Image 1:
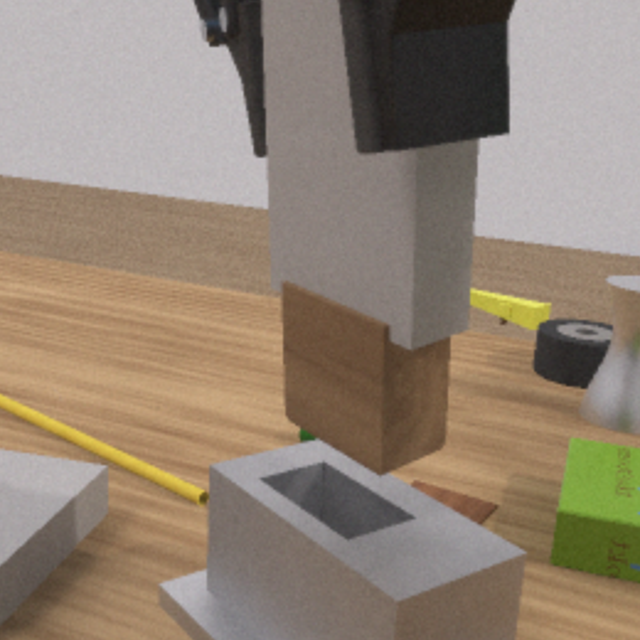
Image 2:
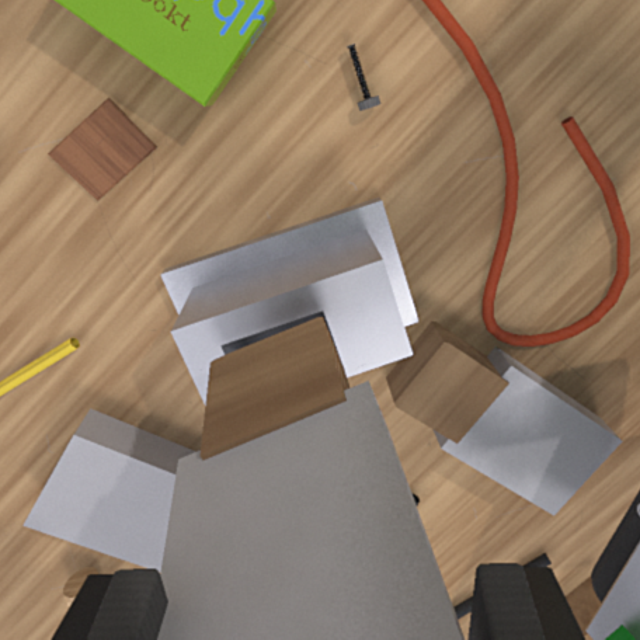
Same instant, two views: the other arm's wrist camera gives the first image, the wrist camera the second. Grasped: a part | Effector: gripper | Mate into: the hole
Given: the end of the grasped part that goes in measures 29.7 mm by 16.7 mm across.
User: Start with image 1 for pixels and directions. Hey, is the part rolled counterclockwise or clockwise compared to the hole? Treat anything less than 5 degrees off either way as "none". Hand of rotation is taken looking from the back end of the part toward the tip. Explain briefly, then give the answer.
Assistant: Across its tip, its midline runs from (331, 447) to (392, 422)
Matched to the hole, that would run from (331, 446) to (393, 423)
So it's rolled about 2° counterclockwise
Final answer: none

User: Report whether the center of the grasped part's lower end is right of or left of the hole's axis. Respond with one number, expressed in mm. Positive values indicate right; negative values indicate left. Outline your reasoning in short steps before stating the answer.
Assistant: Tip at (362, 434), hole at (334, 497)
Gap along the axis ≈ 13.1 mm
Pushed straight in, it lands at (358, 494)
Its miss has a component of 23.2 px right
Scale that way ≈ 4.93 px/mm
Offset = 23.2 / 4.93 = 4.7 mm
Final answer: 4.7

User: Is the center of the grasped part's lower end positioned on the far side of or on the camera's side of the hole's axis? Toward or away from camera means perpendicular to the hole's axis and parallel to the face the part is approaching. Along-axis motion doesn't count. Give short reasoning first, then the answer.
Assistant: Image 1: tip at (362, 434), hole at (334, 497)
Image 2: tip at (278, 361), hole at (282, 353)
Let g be the gap along the axis, d the offset away from image 1's camera, and s the offset to the right in image 1
s ≈ 4.7 mm
In image 1 it looks 12.8 mm out along the axis: 0.9 g + 0.44 d - 0.01 s = 12.8
In image 2 it looks -0.8 mm across the axis (right is positive): -0.95 d + 0.33 s = -0.8
Solving: g = 13.1 mm, d = 2.5 mm
Final answer: far side

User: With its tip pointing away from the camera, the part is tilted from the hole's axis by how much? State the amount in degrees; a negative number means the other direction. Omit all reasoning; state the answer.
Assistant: 7

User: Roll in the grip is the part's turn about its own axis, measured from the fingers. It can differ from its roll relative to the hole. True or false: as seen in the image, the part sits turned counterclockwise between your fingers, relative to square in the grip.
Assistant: True

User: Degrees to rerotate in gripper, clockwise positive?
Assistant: +17°

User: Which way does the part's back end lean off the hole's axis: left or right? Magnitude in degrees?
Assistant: left, 3 degrees

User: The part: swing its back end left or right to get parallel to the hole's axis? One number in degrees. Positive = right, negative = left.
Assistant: 3
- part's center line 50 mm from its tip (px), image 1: (364, 189)
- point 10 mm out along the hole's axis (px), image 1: (337, 452)
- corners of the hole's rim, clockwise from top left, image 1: (258, 478), (324, 461), (416, 518), (347, 540)
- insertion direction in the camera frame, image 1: [-0.05, 0.95, 0.30]
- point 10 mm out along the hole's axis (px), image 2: (281, 373)
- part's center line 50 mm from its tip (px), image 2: (298, 551)
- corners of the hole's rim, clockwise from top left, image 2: (220, 345), (323, 310), (341, 361), (242, 396)
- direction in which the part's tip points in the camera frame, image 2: [-0.19, -0.34, 0.92]
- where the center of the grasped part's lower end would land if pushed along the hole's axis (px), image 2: (280, 337)

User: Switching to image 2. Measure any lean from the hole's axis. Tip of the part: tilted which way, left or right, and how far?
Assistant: 5° to the left

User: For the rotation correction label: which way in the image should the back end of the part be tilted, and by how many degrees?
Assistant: Left, 5°
